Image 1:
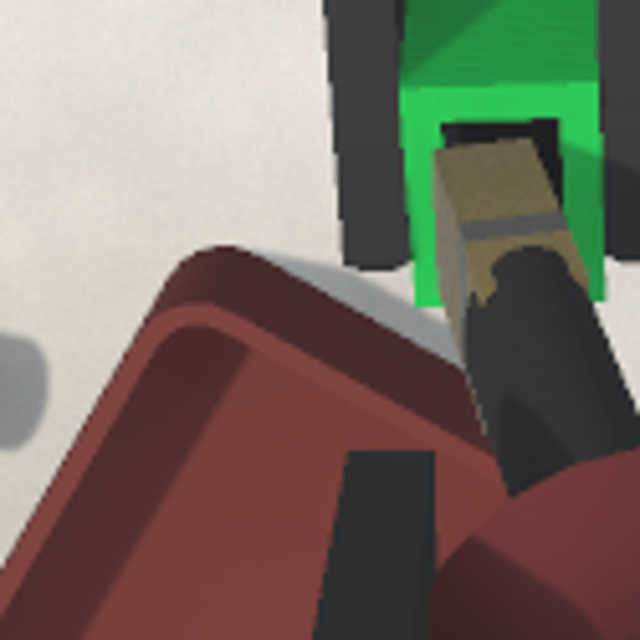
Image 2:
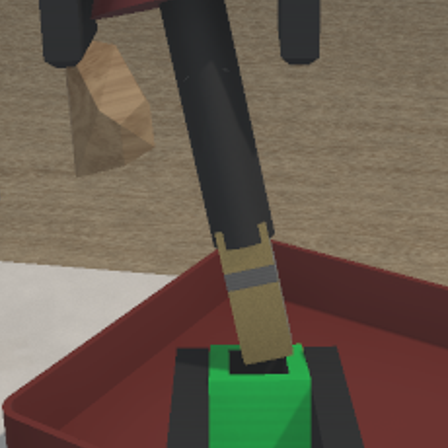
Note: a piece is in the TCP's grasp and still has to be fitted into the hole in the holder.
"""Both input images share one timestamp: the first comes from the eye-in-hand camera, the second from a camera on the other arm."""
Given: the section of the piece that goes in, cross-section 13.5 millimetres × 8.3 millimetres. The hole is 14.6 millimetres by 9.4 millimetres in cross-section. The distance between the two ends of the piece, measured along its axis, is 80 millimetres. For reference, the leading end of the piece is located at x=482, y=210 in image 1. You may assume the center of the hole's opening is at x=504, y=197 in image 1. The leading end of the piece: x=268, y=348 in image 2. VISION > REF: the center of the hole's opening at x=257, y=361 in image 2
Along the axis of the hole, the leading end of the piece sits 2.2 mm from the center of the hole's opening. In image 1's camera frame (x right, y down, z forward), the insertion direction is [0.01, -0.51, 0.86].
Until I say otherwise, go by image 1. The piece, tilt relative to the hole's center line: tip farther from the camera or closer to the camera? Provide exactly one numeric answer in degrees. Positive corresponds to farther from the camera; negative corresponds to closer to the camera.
+1.7
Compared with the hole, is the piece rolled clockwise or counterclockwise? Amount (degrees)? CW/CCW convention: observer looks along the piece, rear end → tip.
Clockwise, 1.4°
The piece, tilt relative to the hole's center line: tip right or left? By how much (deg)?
Left, 11.8°
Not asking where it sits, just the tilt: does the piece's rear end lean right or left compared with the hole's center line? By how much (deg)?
Right, 11.8°
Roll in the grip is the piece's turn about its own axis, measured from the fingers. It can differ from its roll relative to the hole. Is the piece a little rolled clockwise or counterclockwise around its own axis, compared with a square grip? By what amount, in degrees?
Counterclockwise, 0.1°
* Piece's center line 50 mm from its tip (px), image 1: x=616, y=572
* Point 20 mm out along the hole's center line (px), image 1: x=500, y=331
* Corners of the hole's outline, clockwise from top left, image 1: x=443, y=124, x=557, y=120, x=564, y=269, x=453, y=272
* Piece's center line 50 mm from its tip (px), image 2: x=204, y=58
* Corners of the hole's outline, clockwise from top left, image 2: x=229, y=350, x=283, y=349, x=288, y=373, x=230, y=374
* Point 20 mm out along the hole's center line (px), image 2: x=257, y=246
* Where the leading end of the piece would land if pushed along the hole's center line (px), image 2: x=268, y=361
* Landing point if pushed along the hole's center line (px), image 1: x=482, y=196
